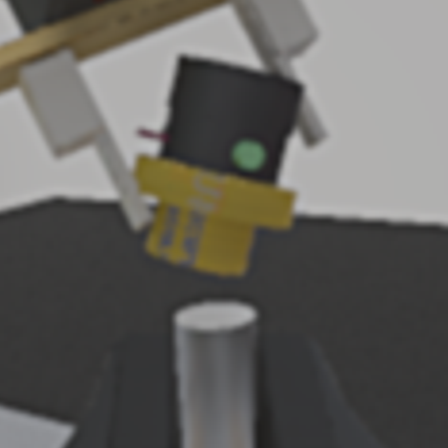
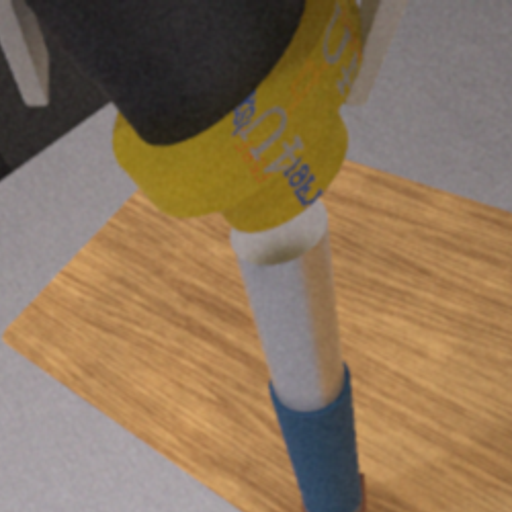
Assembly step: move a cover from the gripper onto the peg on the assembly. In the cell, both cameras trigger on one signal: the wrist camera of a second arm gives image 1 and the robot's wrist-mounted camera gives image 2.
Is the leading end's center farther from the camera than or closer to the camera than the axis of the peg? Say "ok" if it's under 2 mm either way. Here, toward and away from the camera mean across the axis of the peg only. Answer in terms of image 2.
Closer

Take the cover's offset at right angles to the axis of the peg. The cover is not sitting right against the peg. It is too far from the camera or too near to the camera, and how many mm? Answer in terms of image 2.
Too near to the camera, by 3.8 mm.

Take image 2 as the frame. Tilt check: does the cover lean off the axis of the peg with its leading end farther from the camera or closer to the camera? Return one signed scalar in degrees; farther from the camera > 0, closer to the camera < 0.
-2

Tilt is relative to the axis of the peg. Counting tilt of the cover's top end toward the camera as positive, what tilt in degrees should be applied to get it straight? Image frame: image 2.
2°

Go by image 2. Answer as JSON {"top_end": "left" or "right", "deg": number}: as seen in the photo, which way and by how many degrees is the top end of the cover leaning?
{"top_end": "left", "deg": 18}

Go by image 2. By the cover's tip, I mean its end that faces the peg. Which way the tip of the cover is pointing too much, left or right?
It points too much to the right.

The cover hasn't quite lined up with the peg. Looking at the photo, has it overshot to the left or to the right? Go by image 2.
It has overshot to the right.

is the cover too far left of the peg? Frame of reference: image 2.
no

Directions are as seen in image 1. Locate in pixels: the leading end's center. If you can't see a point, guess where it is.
[195, 261]

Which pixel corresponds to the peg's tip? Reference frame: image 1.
[214, 315]

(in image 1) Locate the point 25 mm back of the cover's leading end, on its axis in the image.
[216, 174]

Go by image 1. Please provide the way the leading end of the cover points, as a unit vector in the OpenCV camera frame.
[-0.23, 0.97, 0.08]

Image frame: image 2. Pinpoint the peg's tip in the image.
[277, 226]

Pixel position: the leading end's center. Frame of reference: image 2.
[282, 174]

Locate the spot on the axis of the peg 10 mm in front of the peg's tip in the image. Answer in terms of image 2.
[270, 189]

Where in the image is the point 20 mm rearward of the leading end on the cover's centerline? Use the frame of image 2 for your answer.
[230, 88]

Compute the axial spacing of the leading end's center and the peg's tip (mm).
15.7

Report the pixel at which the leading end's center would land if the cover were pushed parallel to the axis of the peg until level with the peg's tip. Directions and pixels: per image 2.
[293, 235]

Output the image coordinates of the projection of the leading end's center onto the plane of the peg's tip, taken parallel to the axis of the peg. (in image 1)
[199, 314]

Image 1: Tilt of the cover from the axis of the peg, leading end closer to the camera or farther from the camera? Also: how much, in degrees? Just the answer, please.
7° closer
